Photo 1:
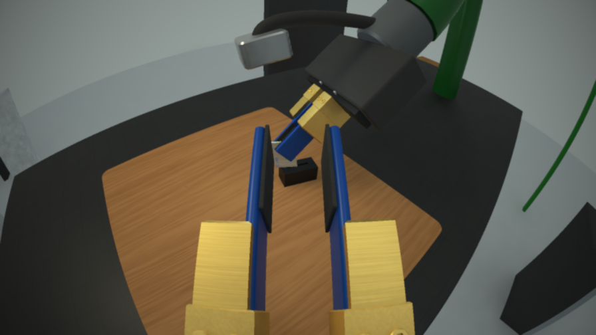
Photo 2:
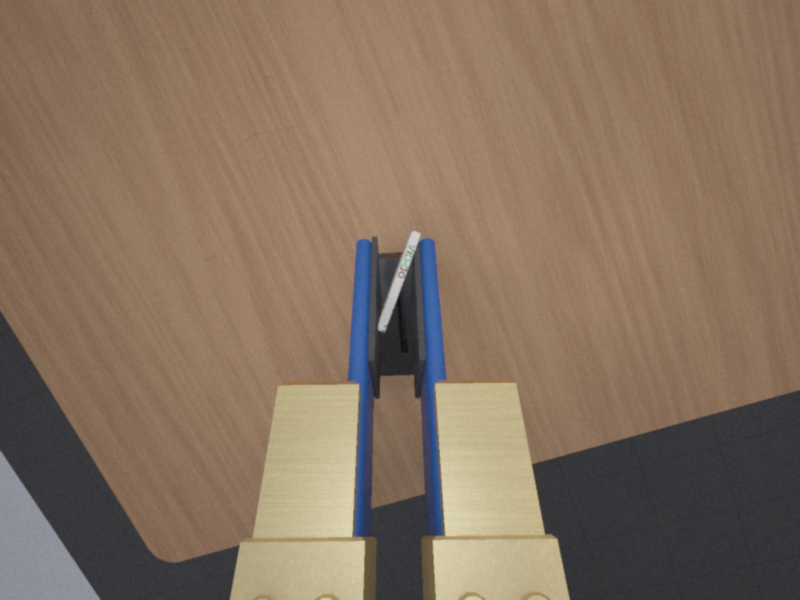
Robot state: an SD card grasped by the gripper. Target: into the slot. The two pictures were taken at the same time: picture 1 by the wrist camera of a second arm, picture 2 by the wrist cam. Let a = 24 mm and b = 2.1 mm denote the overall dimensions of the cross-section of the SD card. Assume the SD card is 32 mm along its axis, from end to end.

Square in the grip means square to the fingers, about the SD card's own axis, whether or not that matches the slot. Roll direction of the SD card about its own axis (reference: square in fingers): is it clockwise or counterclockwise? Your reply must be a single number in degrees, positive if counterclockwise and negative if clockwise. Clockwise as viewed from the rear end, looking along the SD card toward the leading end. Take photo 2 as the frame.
-21
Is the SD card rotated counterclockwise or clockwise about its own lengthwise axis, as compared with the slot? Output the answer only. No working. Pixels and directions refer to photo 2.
Clockwise
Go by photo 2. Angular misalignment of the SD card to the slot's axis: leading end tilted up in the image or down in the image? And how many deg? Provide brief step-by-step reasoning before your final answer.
Leading end at (397, 275)
30 mm back along its center line: (398, 281)
If it were straight, that would be at (385, 296)
The difference has a component of 14.8 px up in the image
At about 4.2 px/mm, that's 14.8 / 4.2 = 3.5 mm
Its rear end leans asin(3.5 / 30) = 7° that way, so its leading end points down in the image
Final answer: Down, 7°
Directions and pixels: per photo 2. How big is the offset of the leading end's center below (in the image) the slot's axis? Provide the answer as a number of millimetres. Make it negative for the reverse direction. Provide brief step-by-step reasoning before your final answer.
Leading end at (397, 275), slot at (401, 317)
Gap along the axis ≈ 2.0 mm
Pushed straight in, it lands at (398, 274)
Its miss has a component of 42.7 px up in the image
Scale that way ≈ 3.03 px/mm
Offset = 42.7 / 3.03 = 14.1 mm
Final answer: -14.1
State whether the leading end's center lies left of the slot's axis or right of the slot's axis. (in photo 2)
Left
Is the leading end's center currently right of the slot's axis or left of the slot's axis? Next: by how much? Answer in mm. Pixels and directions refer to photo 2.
Left, 1.2 mm
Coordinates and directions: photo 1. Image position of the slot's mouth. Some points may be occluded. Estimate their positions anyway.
(298, 165)
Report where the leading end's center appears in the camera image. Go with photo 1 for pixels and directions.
(286, 166)
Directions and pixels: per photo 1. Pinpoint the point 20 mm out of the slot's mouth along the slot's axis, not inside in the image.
(299, 150)
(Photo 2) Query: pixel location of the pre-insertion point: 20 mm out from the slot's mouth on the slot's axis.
(395, 337)
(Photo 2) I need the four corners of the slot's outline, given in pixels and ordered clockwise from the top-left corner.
(395, 281), (402, 280), (408, 352), (400, 353)
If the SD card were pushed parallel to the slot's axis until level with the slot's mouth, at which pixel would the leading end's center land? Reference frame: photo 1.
(286, 167)
